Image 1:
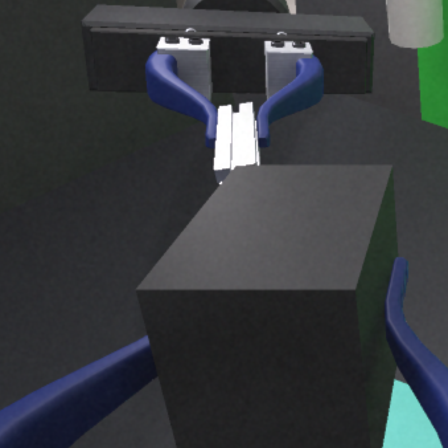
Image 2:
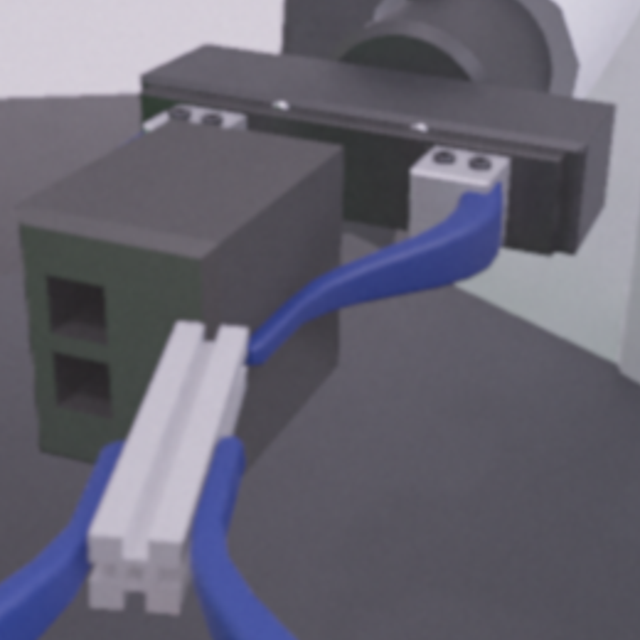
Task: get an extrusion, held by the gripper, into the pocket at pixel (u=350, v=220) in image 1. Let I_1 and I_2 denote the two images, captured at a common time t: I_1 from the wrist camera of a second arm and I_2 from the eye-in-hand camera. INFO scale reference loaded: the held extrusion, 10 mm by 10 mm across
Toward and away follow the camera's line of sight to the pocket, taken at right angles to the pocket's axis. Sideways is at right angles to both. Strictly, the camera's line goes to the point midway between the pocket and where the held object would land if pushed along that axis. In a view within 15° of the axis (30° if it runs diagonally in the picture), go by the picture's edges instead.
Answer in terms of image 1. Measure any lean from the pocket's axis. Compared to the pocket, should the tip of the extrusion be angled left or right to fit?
Left.
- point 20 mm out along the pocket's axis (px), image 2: (0, 365)
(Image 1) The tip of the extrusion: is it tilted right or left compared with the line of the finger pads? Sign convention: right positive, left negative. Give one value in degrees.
0.0
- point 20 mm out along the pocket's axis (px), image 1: (363, 184)
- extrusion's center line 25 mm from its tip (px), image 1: (239, 148)
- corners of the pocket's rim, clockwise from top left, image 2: (45, 274), (104, 286), (108, 345), (50, 333)
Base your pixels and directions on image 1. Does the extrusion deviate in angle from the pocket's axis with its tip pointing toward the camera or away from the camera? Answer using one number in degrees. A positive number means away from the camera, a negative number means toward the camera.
-9.8
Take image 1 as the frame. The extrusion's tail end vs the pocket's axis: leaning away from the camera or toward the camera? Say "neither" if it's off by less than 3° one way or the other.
away
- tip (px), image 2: (211, 355)
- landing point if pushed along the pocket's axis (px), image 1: (223, 205)
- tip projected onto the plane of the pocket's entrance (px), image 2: (247, 322)
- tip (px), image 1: (238, 184)
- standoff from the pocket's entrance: 12 mm
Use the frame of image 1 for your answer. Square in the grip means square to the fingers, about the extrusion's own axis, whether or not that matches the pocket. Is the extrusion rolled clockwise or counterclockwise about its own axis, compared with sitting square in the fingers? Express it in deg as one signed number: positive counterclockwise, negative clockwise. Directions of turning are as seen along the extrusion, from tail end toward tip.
-9.4
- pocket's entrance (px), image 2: (77, 310)
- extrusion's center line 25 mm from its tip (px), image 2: (179, 449)
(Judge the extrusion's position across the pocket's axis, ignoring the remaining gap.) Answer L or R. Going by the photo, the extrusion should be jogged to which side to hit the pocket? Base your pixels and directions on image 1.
R
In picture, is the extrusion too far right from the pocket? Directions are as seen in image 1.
No
